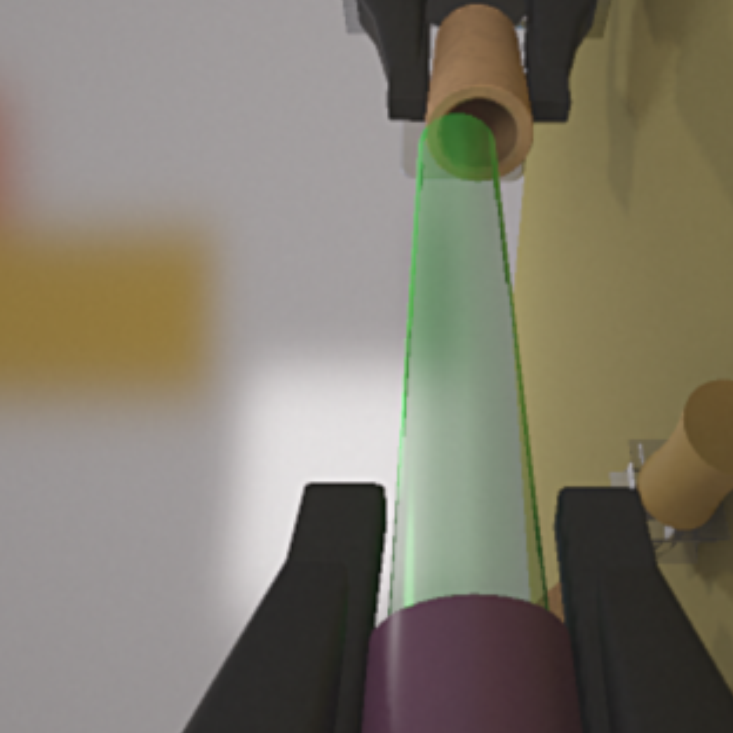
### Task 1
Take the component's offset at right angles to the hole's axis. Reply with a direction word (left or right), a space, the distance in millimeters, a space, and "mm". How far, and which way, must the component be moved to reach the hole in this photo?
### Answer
right 5.0 mm
